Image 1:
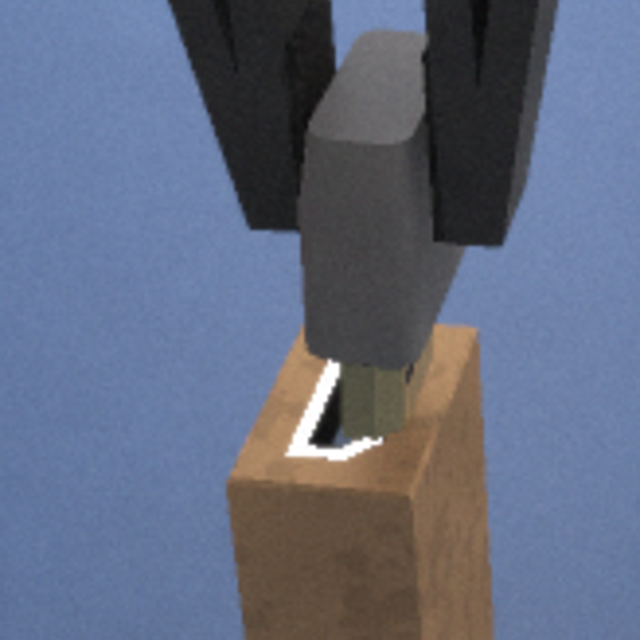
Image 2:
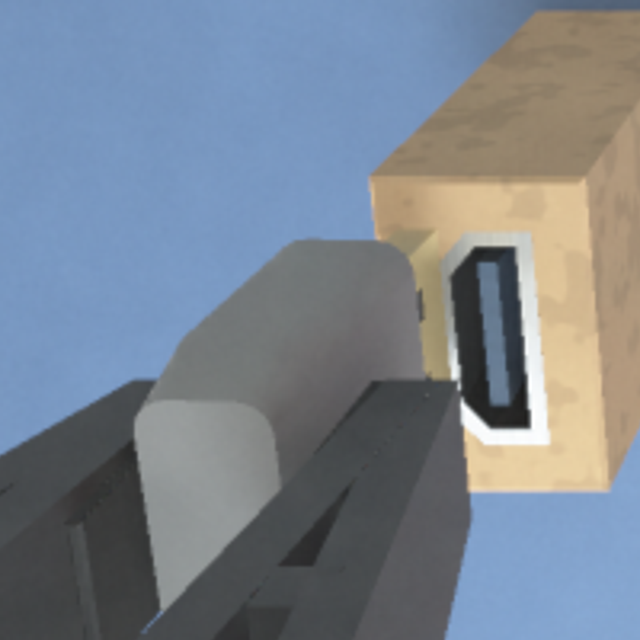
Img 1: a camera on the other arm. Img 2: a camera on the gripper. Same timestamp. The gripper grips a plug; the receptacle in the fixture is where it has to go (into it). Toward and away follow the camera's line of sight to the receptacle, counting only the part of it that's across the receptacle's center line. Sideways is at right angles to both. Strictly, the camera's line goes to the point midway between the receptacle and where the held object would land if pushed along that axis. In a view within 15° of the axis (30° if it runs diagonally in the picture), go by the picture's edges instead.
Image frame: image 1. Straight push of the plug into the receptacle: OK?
Not yet. Swing the plug's tail end 2° to the left, pivoting on its tip. Move the plug 2.9 mm to the left and 4.1 mm further from the camera. Then push it straight in.
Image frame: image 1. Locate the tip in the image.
x=391, y=392
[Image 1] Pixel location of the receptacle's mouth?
x=356, y=399
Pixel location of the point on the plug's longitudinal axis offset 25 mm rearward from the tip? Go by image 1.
x=384, y=118
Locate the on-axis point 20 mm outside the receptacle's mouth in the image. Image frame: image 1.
x=338, y=189
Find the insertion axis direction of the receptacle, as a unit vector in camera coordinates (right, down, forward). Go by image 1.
[0.05, 0.83, 0.56]
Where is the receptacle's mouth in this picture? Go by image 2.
x=490, y=339
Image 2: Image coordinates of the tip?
x=415, y=320
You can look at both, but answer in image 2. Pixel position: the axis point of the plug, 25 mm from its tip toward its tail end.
x=244, y=516
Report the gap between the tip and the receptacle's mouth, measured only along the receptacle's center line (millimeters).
3.2 mm
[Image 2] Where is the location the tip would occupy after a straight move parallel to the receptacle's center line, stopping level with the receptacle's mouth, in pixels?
x=431, y=300
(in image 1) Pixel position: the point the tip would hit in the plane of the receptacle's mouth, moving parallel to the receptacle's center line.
x=394, y=424
